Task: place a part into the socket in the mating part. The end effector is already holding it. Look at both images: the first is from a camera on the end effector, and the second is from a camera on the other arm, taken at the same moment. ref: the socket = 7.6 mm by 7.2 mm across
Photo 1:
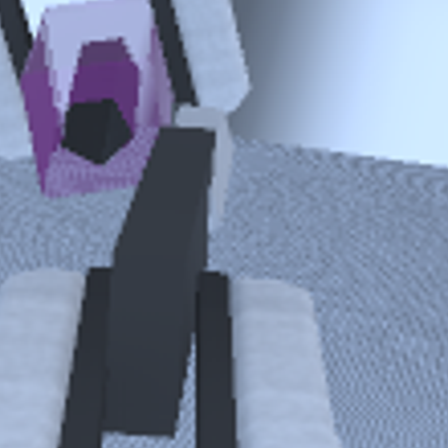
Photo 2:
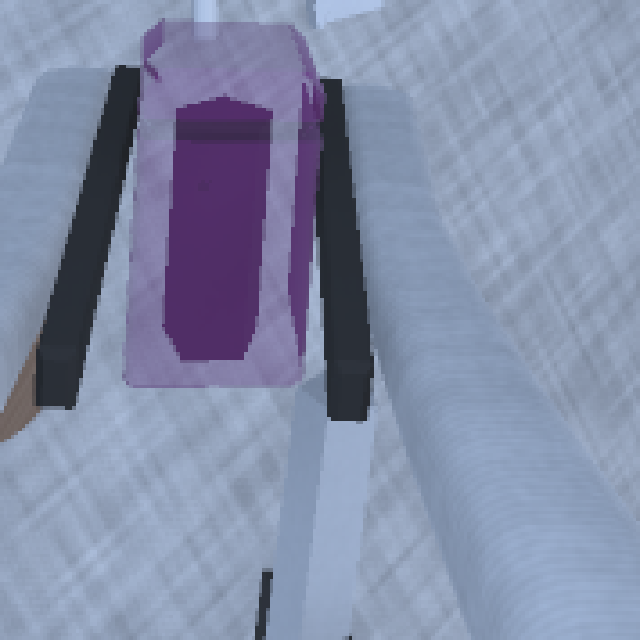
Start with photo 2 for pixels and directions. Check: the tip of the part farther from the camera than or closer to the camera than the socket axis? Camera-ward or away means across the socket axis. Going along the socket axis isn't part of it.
Farther

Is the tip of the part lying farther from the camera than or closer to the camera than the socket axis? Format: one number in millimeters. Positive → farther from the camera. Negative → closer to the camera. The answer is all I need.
1

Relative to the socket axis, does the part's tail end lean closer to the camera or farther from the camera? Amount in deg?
Closer, 8°

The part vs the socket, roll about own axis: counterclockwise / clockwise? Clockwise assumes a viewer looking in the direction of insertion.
Clockwise

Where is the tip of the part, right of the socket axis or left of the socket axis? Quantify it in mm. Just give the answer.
Right, 11 mm

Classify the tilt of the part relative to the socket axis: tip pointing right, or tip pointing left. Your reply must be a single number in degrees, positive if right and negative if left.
3
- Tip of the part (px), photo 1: (200, 134)
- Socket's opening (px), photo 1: (95, 130)
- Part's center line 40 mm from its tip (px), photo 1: (155, 303)
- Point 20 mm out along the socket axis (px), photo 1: (79, 222)
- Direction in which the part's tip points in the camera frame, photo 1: [0.04, -0.15, 0.99]
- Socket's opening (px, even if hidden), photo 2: (210, 335)
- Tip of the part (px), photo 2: (340, 390)
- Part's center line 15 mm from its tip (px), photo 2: (317, 576)
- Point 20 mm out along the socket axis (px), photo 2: (195, 564)
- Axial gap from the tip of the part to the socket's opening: 5 mm
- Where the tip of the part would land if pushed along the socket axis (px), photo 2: (344, 334)
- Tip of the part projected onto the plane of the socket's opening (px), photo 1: (200, 115)
